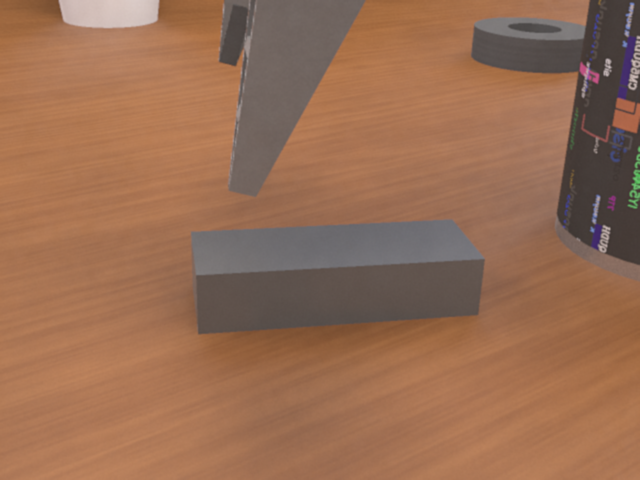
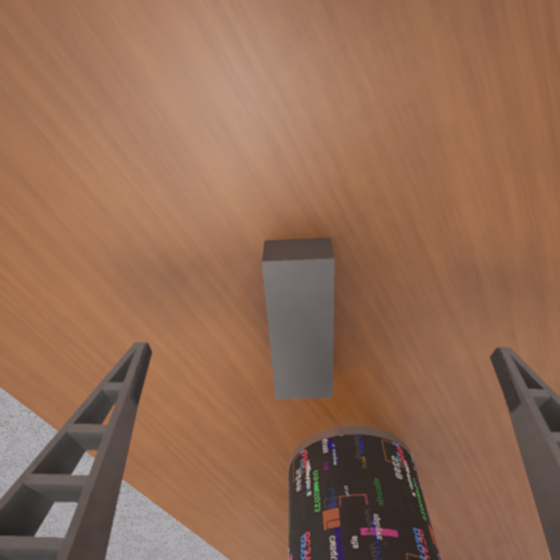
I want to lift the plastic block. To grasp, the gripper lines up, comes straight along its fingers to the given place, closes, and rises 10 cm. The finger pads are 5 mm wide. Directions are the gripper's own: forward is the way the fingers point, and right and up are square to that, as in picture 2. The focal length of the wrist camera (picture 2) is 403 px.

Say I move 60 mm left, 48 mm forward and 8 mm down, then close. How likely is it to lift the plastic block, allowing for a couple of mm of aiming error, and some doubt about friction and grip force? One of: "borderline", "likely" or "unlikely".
unlikely
